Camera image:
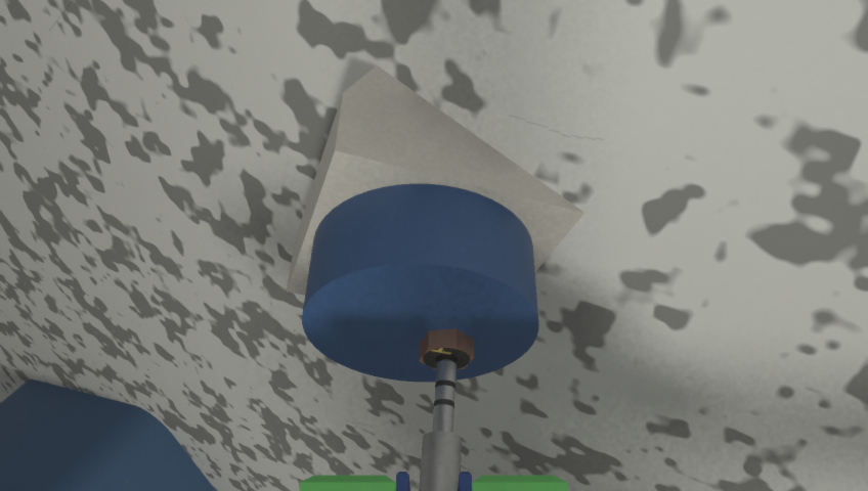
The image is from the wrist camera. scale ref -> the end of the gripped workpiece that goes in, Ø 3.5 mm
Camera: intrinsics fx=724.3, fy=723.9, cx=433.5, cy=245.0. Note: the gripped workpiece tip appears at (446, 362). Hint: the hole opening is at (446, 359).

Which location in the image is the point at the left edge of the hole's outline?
(435, 359)
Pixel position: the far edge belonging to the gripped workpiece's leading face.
(446, 365)
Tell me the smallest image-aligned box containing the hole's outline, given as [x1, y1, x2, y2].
[435, 353, 457, 364]
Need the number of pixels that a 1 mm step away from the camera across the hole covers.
2.6
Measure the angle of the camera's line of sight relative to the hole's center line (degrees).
63
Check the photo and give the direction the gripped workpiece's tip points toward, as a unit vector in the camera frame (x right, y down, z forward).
[0.06, -0.82, 0.58]
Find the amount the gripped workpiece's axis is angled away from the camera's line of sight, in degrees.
64
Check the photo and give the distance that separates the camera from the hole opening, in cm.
13.3 cm
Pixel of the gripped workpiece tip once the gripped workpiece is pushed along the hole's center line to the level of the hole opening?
(446, 353)
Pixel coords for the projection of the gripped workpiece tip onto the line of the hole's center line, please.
(446, 367)
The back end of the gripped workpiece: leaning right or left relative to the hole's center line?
left
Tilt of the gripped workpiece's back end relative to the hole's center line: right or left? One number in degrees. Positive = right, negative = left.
-2
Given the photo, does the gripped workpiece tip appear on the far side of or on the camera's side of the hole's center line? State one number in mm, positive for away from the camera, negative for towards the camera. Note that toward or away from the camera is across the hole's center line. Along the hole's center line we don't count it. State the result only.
-2.1
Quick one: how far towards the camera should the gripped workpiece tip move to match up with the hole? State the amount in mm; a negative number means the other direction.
-2.1
